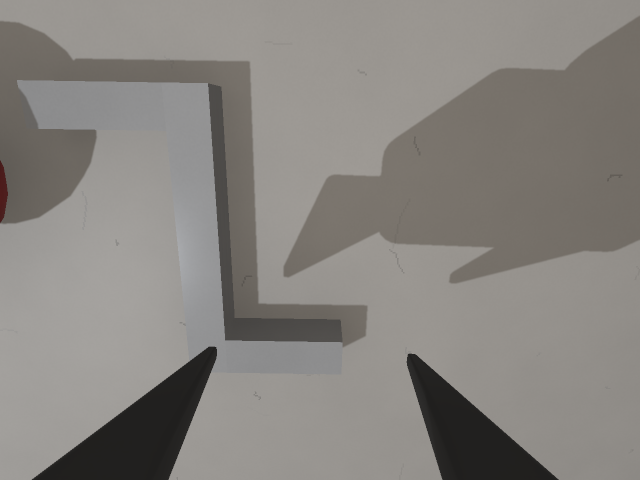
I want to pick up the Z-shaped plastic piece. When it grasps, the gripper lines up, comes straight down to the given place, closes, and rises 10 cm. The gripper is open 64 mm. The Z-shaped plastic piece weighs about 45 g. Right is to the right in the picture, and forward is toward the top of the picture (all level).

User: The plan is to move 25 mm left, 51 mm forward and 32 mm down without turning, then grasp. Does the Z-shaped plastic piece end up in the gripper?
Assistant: Yes

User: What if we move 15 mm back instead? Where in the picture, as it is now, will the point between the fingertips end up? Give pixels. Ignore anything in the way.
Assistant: (312, 391)

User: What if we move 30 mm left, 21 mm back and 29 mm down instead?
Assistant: (243, 357)
